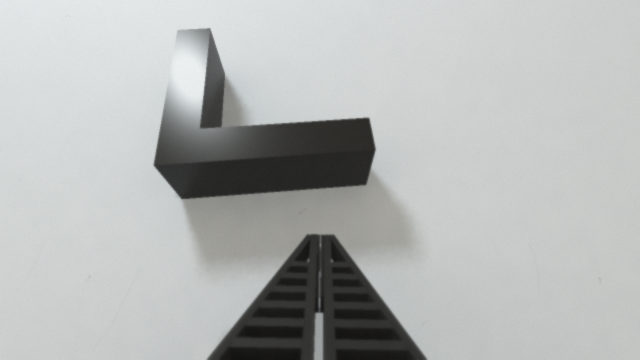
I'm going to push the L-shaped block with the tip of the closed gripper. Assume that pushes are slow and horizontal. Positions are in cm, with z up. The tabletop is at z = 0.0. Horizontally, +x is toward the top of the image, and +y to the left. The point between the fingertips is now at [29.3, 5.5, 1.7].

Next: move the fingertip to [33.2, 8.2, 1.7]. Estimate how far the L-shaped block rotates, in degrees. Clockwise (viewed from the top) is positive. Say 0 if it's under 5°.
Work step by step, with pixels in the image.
The push goes from [320, 241] to [256, 154].
In the image, it goes mostly up.
The center of mass is at [238, 132].
The push's line passes through the center of mass.
Pushing up, through the center of mass, slides it with almost no turn.
Answer: 0
